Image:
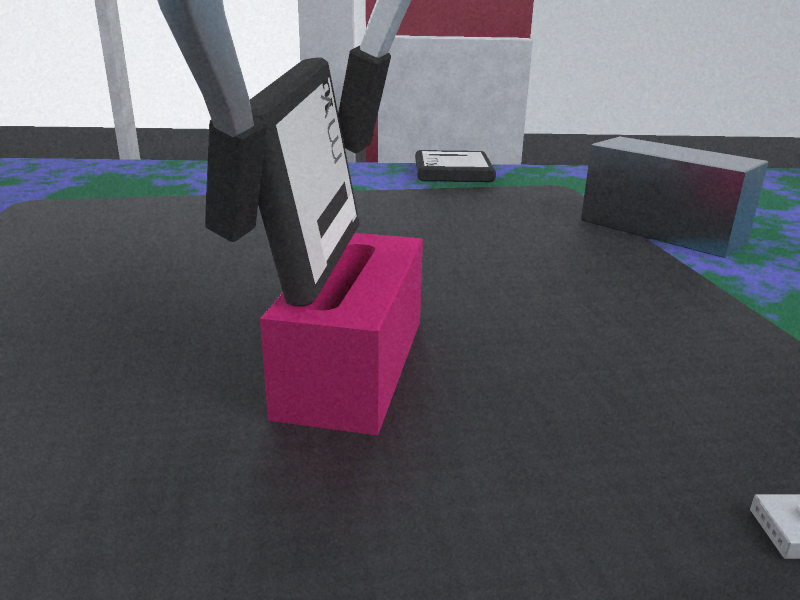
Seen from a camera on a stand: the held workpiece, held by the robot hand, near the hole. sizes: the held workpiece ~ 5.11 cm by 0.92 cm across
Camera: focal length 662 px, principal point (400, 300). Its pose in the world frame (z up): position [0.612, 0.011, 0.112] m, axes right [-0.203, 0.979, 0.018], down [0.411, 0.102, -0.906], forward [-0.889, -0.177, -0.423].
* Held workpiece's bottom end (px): (326, 262)
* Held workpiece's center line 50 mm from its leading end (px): (288, 96)
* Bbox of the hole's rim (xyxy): [301, 244, 375, 310]
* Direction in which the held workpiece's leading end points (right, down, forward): [0.14, 0.84, 0.52]
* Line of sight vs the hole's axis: 67°
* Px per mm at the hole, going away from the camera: 1.3
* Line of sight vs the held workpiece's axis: 63°
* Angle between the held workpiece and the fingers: 24°
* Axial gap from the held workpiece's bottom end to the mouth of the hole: 4 mm
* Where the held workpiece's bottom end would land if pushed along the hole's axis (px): (326, 274)
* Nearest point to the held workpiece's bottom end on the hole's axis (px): (341, 261)
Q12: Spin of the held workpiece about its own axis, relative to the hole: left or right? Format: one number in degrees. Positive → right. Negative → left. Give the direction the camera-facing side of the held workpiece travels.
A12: -2
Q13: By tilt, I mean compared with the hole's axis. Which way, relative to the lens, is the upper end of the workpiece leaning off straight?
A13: Toward the lens
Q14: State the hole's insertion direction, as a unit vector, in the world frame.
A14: [0.00, 0.00, -1.00]
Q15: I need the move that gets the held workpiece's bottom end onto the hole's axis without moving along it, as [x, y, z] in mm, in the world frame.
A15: [-2.2, 4.2, 0.0]
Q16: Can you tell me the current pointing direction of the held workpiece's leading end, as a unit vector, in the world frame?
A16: [-0.15, 0.13, -0.98]
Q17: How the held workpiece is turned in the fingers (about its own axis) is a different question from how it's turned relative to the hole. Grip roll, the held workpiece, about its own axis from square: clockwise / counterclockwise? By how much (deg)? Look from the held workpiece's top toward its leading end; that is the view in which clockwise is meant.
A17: Counterclockwise, 15°
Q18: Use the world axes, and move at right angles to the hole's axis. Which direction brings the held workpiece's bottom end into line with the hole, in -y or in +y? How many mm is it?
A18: +y, 4 mm
